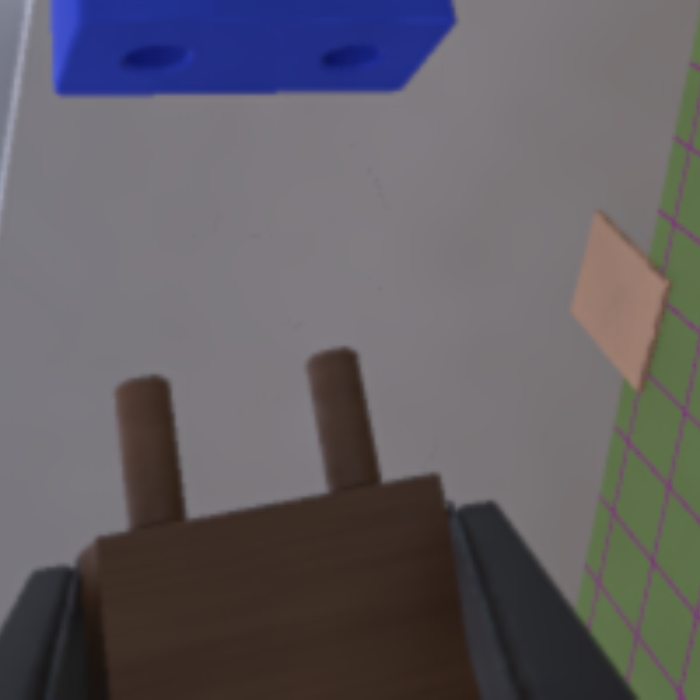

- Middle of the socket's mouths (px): (256, 59)
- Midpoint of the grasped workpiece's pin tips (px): (238, 367)
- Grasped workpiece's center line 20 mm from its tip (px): (268, 566)
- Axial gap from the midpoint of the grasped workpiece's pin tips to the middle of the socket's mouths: 26.6 mm
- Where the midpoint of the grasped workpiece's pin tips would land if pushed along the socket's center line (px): (216, 137)
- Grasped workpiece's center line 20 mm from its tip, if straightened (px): (258, 568)
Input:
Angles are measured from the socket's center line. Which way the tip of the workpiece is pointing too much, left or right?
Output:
It points too much to the left.
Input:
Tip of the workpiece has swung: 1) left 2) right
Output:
1
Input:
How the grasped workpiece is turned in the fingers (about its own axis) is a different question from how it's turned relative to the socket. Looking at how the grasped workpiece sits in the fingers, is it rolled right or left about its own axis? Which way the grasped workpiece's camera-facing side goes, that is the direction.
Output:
Right
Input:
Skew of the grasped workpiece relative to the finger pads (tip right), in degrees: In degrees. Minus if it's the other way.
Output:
-4
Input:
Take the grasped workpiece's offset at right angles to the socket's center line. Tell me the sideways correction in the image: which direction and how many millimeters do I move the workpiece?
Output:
Right, 5.4 mm
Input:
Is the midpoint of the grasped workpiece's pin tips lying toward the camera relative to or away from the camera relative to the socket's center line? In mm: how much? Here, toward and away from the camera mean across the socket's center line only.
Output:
21.3 mm away
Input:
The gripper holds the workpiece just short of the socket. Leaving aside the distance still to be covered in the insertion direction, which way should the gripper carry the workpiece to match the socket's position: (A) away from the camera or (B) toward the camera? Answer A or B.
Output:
B
